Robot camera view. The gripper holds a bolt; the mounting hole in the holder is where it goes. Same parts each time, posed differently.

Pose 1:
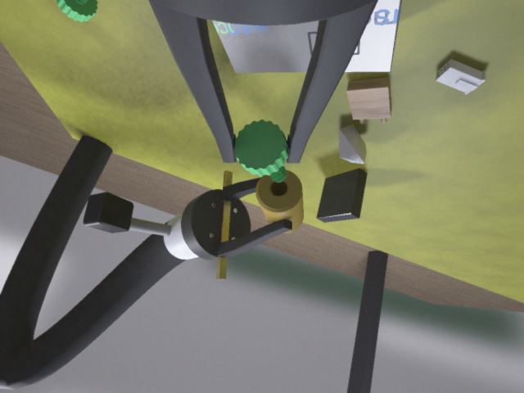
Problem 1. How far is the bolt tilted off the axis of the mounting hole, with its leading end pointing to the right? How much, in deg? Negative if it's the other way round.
+7
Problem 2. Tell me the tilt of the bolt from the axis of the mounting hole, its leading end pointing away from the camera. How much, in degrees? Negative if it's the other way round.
+6
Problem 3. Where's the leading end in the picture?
[279, 174]
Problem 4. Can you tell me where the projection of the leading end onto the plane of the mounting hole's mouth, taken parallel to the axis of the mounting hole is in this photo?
[281, 187]
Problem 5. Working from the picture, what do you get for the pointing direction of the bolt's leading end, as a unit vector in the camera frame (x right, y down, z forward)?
[0.25, 0.22, 0.94]

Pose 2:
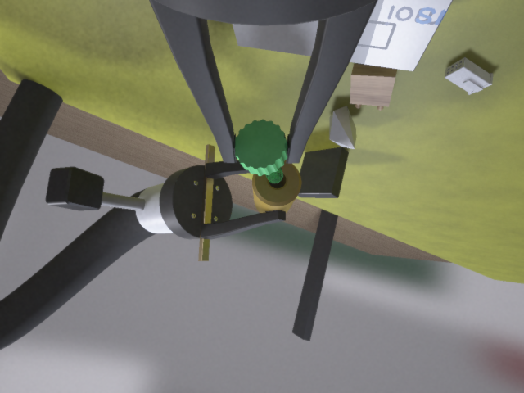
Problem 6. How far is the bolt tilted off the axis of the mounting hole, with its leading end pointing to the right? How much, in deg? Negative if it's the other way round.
+12
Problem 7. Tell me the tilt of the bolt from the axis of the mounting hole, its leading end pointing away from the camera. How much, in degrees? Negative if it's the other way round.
0
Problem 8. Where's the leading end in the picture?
[275, 175]
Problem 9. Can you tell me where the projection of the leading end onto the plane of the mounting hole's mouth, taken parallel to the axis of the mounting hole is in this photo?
[274, 179]
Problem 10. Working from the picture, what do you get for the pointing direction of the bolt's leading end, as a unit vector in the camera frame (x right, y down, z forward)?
[0.20, 0.24, 0.95]

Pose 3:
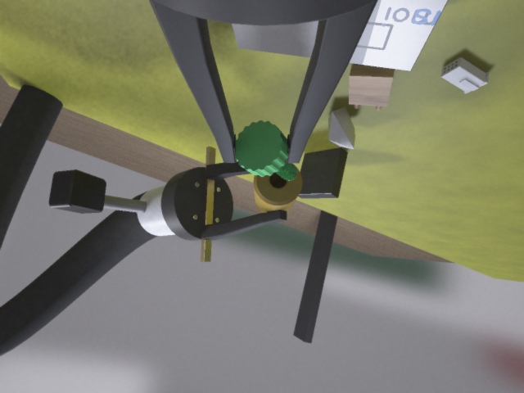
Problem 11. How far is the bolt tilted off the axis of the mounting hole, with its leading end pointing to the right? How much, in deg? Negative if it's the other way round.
+23
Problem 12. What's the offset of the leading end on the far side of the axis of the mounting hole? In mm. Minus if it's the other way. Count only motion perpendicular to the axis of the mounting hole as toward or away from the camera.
+2
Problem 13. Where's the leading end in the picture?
[289, 173]
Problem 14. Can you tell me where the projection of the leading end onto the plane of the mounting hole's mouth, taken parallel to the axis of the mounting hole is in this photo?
[287, 178]
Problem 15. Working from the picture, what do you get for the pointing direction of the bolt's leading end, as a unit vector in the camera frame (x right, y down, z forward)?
[0.40, 0.20, 0.89]

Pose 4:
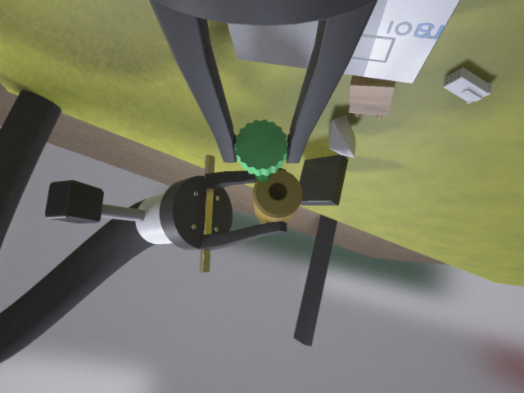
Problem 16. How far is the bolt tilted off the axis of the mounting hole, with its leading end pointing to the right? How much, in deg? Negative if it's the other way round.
+2
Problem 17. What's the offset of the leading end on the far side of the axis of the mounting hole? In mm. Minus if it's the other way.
+8
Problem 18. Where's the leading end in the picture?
[263, 174]
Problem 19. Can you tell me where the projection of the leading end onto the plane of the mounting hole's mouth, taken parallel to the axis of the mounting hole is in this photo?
[263, 178]
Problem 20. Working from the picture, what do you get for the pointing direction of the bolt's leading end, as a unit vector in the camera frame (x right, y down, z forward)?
[0.03, 0.22, 0.98]

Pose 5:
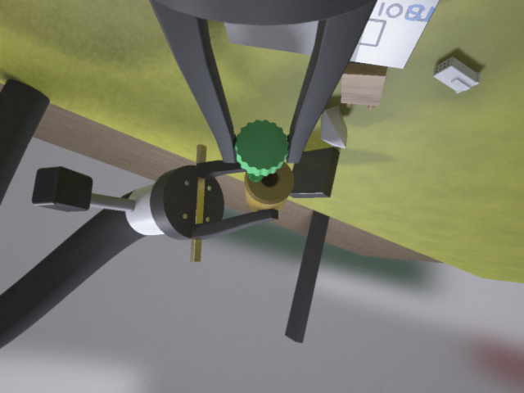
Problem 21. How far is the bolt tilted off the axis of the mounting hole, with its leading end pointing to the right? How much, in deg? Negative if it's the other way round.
-3
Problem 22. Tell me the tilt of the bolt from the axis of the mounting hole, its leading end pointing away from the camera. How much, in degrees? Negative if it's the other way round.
0
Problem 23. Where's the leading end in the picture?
[256, 174]
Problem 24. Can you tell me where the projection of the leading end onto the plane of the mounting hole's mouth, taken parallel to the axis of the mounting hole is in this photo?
[255, 176]
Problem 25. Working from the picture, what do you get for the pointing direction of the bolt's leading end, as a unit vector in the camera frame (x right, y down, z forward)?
[-0.08, 0.21, 0.97]

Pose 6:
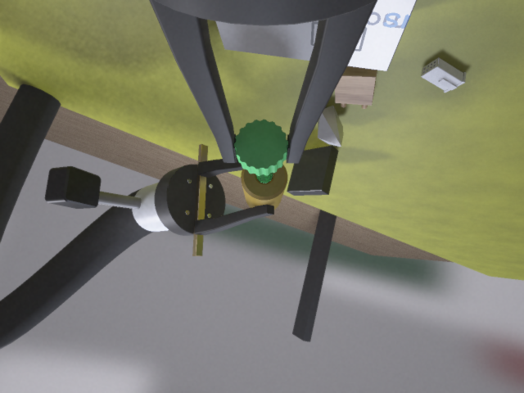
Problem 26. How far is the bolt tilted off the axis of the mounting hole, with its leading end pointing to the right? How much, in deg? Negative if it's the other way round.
+3
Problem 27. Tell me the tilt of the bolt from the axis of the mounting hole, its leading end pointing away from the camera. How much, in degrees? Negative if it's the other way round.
-1
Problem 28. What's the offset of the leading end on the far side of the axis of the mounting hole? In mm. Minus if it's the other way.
-6
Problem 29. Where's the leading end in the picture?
[264, 175]
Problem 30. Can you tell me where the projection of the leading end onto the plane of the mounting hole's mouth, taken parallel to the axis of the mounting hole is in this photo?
[264, 182]
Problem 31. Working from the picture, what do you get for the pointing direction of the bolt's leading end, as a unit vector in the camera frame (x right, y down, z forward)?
[0.05, 0.24, 0.97]

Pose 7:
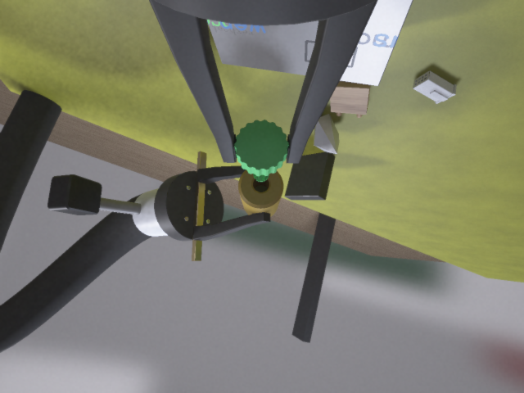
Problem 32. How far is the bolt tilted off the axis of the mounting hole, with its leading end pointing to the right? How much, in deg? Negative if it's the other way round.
0
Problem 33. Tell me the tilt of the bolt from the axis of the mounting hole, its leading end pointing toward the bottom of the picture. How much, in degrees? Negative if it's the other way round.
0
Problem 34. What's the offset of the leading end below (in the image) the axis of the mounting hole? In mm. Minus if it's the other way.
0
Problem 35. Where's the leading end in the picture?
[261, 174]
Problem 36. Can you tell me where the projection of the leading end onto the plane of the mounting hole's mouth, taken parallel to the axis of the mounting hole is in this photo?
[261, 183]
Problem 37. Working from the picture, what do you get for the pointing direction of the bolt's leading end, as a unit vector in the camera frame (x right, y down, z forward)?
[-0.01, 0.21, 0.98]

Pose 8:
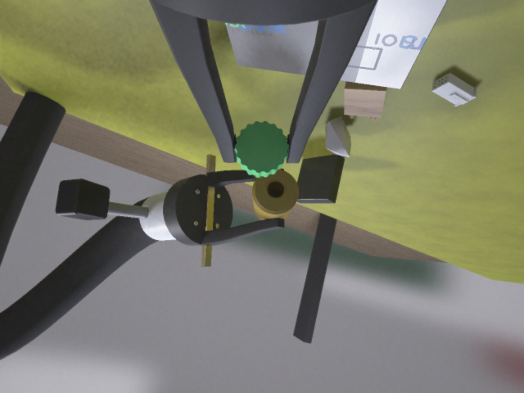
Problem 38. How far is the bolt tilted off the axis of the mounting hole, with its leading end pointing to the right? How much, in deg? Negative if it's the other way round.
-2
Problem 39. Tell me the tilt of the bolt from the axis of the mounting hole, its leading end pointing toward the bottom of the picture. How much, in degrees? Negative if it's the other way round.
-5
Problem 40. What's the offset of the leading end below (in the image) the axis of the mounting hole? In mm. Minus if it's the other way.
-9
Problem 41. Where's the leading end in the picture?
[258, 169]
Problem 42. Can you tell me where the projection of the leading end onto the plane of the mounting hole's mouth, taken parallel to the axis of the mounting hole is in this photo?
[258, 178]
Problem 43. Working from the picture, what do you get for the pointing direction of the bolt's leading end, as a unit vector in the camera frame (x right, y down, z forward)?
[-0.05, 0.13, 0.99]
